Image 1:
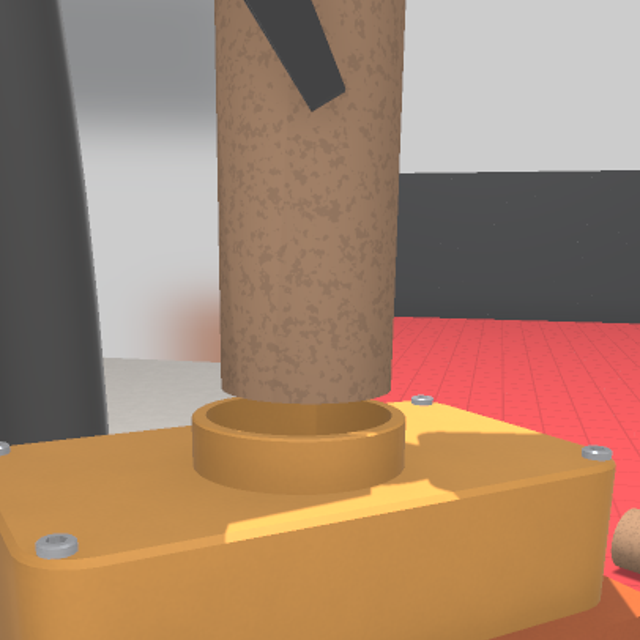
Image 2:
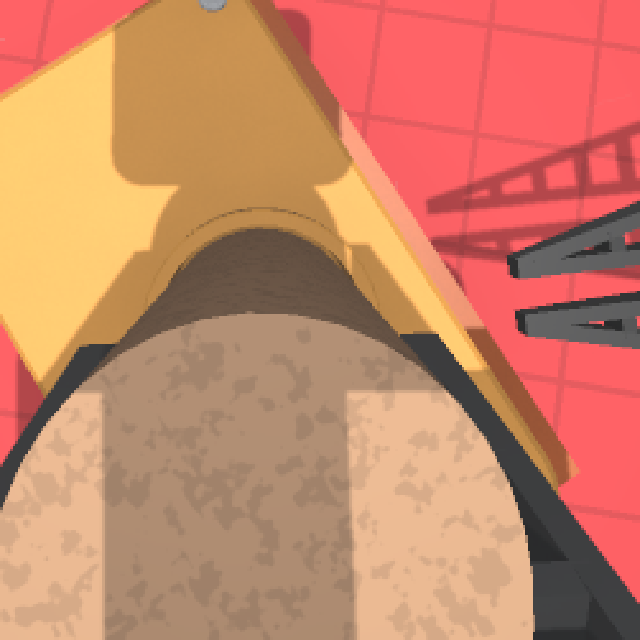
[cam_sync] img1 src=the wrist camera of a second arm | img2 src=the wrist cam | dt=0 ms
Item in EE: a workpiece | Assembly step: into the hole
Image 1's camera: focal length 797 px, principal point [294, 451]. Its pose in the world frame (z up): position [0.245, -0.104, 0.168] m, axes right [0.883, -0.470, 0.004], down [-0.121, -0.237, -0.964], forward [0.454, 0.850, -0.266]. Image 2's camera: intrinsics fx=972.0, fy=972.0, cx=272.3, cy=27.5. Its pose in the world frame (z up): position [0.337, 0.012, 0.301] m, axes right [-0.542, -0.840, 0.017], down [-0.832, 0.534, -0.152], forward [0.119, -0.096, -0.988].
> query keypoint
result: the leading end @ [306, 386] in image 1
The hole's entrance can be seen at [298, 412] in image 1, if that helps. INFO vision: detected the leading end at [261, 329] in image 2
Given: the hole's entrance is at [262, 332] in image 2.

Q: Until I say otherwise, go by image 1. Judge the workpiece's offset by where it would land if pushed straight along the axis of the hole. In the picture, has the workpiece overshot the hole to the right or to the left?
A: It has overshot to the right.
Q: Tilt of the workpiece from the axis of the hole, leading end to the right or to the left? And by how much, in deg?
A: 0 deg
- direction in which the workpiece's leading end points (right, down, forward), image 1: [-0.01, 0.97, 0.26]
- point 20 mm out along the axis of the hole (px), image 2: [262, 354]
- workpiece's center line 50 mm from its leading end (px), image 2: [261, 399]
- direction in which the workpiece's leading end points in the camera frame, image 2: [-0.01, 0.15, 0.99]
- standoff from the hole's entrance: 5.0 mm
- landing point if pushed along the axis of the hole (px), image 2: [261, 324]
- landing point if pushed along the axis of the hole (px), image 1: [305, 412]
